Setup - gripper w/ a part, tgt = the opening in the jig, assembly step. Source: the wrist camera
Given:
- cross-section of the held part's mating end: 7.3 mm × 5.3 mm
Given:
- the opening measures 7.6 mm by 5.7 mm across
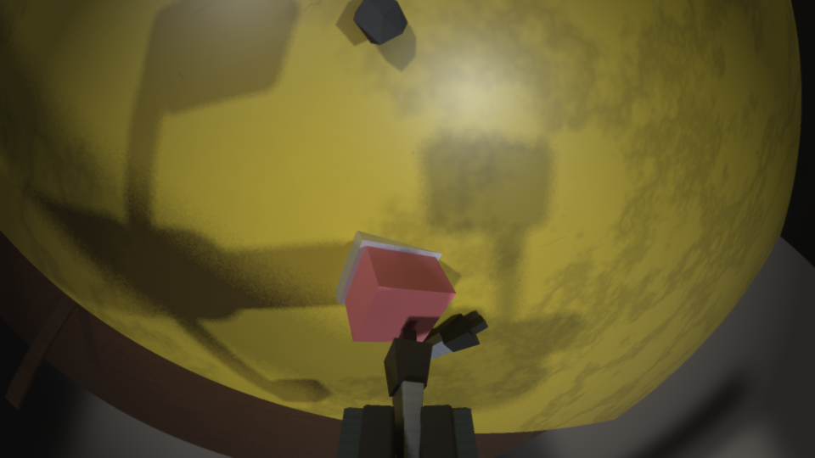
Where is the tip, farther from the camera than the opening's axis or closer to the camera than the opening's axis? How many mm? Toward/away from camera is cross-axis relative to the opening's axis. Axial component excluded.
closer, 7 mm

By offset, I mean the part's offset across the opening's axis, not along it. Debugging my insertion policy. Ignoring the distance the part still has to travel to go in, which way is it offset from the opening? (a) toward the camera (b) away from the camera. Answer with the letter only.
a

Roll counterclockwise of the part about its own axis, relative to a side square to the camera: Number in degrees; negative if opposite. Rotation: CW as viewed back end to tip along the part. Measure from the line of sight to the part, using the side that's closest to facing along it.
-16.1

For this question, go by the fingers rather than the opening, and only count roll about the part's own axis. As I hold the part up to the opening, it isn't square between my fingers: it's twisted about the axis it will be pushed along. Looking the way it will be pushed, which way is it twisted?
Clockwise

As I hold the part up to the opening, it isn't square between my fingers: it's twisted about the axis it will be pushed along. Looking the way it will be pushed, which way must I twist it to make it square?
Counterclockwise

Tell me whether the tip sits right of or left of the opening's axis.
left

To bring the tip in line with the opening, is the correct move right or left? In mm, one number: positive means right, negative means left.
+2

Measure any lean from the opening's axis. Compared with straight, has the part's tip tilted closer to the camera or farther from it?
Farther from the camera.

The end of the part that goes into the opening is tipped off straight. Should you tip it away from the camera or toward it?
toward

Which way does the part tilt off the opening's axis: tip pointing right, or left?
right

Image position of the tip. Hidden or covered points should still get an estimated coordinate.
(407, 333)

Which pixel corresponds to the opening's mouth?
(409, 326)

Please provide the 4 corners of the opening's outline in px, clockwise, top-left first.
(407, 320), (418, 321), (411, 331), (400, 331)

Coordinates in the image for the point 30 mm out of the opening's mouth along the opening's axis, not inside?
(433, 386)

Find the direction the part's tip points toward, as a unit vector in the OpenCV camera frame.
[0.00, -0.55, 0.84]

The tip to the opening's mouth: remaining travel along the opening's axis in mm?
8 mm

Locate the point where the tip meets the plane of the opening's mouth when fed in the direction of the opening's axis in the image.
(402, 319)
